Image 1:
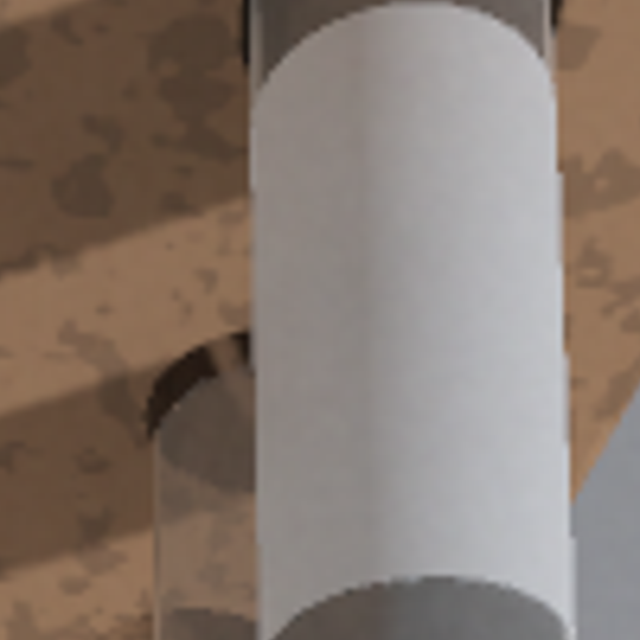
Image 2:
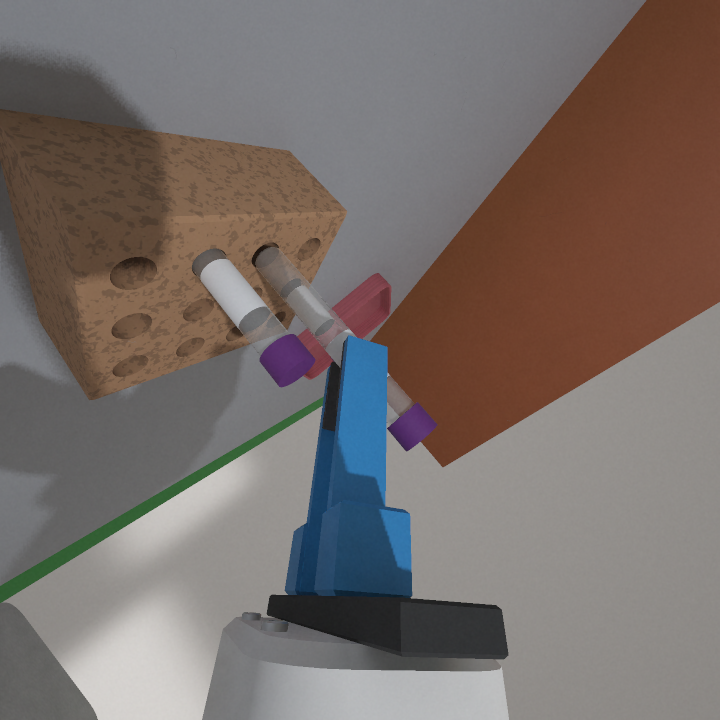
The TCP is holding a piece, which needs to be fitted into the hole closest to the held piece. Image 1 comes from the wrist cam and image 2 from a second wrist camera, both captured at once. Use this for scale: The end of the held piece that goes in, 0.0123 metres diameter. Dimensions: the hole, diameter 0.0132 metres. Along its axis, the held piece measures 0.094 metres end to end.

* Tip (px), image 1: [269, 436]
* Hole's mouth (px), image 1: [271, 414]
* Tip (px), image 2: [267, 257]
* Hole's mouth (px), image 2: [265, 255]
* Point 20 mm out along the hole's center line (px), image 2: [295, 289]
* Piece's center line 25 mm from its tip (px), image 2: [304, 301]
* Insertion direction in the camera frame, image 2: [-0.64, -0.74, 0.20]
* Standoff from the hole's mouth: 1 mm
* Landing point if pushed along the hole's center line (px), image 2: [265, 255]
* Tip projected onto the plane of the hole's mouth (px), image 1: [269, 414]

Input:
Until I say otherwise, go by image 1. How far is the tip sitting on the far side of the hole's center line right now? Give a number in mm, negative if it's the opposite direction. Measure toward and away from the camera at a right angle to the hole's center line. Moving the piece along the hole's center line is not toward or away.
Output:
0

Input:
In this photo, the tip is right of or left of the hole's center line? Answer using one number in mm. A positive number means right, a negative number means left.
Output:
0
